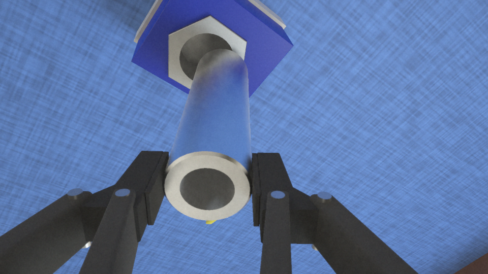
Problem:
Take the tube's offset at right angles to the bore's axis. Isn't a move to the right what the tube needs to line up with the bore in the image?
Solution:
No
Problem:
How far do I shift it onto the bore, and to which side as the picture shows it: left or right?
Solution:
9.0 mm to the left
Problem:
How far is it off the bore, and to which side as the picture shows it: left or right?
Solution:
9.0 mm to the right
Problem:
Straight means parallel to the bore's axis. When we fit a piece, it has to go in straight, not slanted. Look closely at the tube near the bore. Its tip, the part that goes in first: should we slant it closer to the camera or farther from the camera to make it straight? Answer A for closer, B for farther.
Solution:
A
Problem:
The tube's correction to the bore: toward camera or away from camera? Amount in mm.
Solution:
Toward camera, 9.7 mm.
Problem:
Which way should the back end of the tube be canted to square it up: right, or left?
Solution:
It should be canted right.
